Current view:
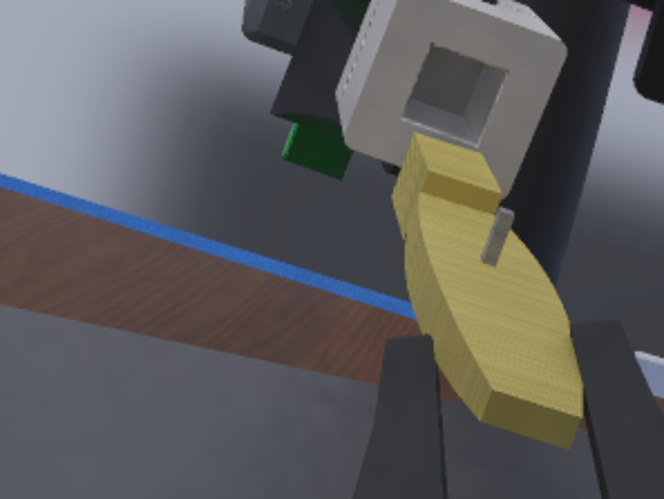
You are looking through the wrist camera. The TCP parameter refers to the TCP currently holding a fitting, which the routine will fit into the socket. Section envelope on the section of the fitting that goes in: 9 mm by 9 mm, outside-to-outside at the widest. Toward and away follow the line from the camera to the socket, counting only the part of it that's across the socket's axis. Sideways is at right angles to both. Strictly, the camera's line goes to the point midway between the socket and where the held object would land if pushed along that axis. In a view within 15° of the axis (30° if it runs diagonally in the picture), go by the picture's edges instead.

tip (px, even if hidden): (436, 174)
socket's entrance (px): (454, 95)
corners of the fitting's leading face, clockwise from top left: (415, 133), (479, 153), (456, 214), (393, 194)
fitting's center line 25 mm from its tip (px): (461, 239)
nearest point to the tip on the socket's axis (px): (456, 99)
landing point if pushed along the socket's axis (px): (434, 169)

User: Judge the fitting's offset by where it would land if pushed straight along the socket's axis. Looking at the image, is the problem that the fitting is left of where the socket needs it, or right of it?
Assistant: It's left of it.

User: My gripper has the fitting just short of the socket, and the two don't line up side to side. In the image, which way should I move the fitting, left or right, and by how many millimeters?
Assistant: Right, 6.3 mm

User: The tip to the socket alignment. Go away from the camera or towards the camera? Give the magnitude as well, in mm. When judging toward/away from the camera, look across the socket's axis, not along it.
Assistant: 8.0 mm towards

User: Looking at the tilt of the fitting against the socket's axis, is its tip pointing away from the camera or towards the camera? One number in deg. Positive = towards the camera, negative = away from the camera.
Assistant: 0

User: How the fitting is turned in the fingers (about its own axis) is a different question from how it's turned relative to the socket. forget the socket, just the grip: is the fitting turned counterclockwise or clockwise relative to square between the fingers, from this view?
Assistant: clockwise
